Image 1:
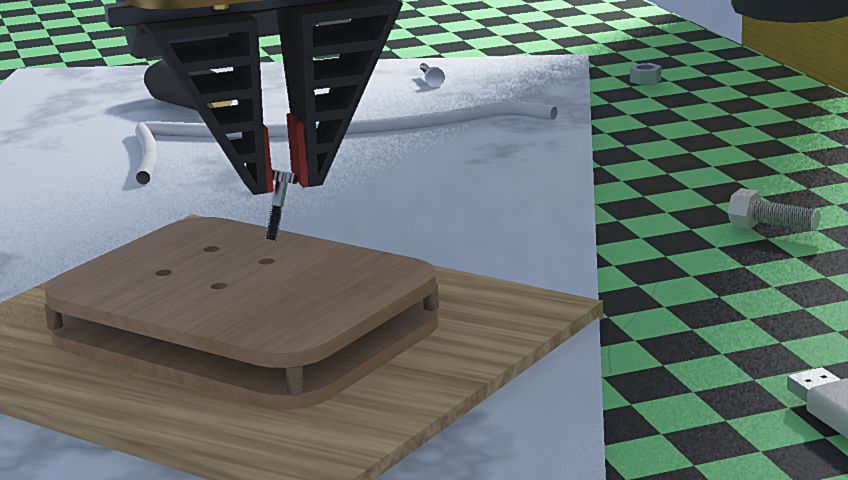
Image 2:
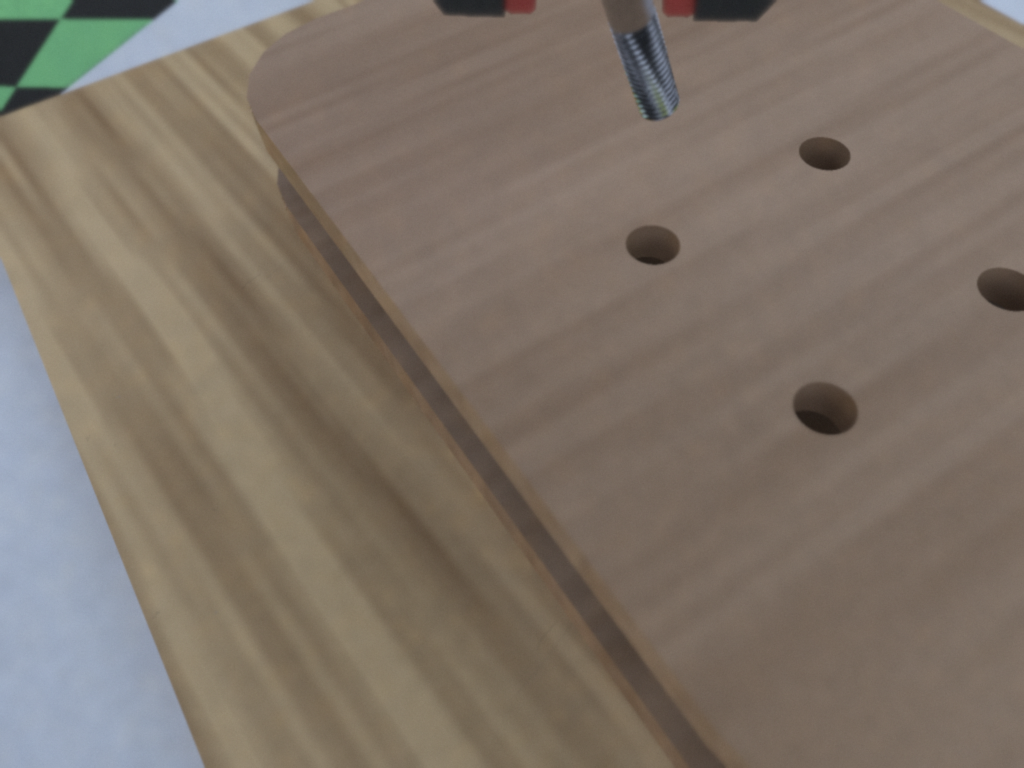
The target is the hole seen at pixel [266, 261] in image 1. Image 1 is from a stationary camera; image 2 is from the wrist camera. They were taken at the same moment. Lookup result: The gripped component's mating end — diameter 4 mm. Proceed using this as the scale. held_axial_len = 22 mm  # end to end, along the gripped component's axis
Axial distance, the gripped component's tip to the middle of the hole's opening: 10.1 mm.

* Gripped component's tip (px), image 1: [270, 240]
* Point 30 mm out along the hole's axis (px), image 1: [258, 172]
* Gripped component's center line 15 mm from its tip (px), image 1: [279, 193]
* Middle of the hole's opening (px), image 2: [652, 244]
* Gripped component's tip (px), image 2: [659, 105]
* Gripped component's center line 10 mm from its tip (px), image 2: [634, 25]
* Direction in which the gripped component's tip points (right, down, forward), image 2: [0.36, 0.37, 0.85]
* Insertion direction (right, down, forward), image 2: [0.04, 0.56, 0.83]
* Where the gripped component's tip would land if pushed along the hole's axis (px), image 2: [648, 187]
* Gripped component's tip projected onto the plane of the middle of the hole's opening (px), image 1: [273, 269]
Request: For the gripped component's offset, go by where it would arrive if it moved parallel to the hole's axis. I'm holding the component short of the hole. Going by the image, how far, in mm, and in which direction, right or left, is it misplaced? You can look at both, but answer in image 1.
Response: 1.9 mm, right
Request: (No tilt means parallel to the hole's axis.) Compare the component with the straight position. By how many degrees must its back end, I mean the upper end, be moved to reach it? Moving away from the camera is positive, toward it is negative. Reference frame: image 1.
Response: -15°
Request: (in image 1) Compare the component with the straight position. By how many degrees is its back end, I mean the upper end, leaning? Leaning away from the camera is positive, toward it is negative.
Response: +15°
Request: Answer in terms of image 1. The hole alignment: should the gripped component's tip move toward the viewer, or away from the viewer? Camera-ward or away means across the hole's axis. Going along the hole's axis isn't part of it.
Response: Away
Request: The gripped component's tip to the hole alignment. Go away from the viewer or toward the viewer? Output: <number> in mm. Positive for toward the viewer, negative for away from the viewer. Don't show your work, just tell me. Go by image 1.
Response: -7.9
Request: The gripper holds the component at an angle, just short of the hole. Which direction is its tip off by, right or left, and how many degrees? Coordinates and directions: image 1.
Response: Left, 16 degrees
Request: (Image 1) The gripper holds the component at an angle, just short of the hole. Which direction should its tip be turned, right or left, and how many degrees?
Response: Right, 16 degrees
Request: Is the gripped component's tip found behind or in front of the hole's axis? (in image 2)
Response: Behind
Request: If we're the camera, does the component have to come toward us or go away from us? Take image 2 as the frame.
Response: toward us
